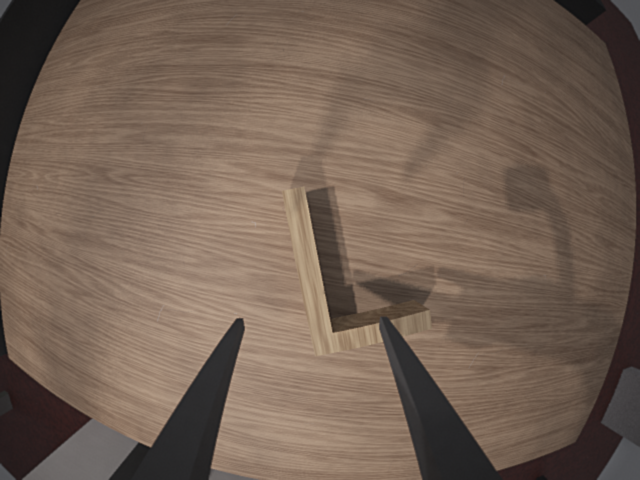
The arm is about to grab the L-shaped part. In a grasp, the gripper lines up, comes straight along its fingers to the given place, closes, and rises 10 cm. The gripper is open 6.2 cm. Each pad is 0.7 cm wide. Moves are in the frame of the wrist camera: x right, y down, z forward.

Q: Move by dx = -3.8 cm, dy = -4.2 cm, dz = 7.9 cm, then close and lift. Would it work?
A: No

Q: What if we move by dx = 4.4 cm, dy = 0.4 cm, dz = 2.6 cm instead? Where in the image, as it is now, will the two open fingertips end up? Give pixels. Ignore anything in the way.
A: (337, 317) and (442, 311)

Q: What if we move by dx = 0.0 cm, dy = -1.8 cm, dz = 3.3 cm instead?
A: (258, 275) and (368, 274)

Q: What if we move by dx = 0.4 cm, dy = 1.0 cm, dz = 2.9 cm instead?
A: (265, 325) and (375, 323)

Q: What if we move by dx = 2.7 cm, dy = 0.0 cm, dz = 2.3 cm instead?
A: (305, 311) and (417, 307)
